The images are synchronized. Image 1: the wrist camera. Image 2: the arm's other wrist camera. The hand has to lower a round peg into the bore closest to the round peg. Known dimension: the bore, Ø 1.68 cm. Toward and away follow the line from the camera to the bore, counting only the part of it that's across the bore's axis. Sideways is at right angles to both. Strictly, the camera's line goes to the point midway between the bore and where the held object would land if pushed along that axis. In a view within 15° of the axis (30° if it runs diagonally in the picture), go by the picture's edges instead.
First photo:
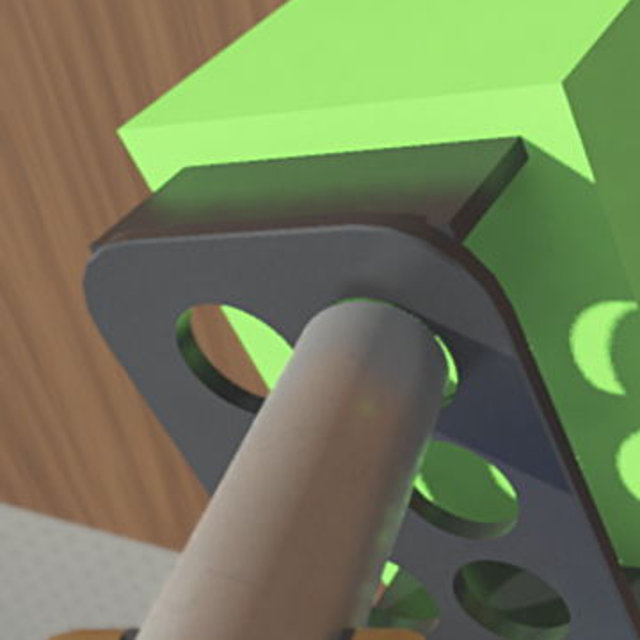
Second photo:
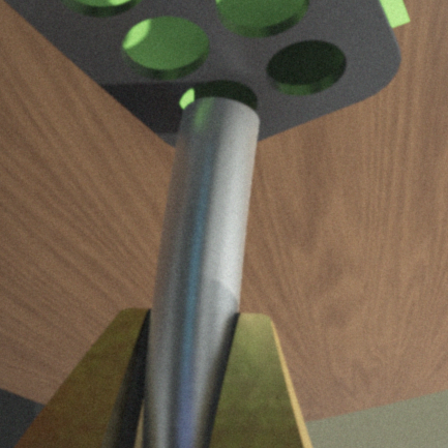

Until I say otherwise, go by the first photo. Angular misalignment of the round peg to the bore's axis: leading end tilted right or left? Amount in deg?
left, 9°
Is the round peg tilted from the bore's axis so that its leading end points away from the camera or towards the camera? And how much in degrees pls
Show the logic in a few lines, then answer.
If it were straight, the round peg would be seen about 51° from end-on
It's seen about 38° from end-on
Its tail end leans 51 - 38 = 13° towards the camera, so its leading end points away from the camera
=> away, 13°
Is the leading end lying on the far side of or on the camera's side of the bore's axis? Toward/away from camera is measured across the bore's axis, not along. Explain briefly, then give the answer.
The first photo: leading end at [374, 365], bore at [387, 359]
The second photo: leading end at [220, 118], bore at [218, 106]
Let g be the gap along the axis, d the offset away from the first photo's camera, and s the offset to the right in the first photo
s ≈ -0.6 mm
In the first photo it looks 1.3 mm out along the axis: 0.77 g + 0.64 d = 1.3
In the second photo it looks 2.5 mm out along the axis: 0.77 g - 0.58 d - 0.26 s = 2.5
Solving: g = 2.4 mm, d = -0.9 mm
=> camera's side
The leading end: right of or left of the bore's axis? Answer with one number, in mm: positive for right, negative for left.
-0.6
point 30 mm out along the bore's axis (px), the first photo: [236, 553]
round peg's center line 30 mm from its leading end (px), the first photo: [292, 552]
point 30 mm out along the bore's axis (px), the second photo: [232, 233]
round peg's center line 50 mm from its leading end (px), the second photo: [190, 361]
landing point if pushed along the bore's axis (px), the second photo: [220, 109]
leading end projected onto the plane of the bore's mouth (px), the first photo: [385, 352]
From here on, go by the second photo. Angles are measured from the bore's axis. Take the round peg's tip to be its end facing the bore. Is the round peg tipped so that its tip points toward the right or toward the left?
Its tip points toward the right.
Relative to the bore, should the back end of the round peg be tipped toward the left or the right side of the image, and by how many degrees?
Toward the right side, 13 degrees
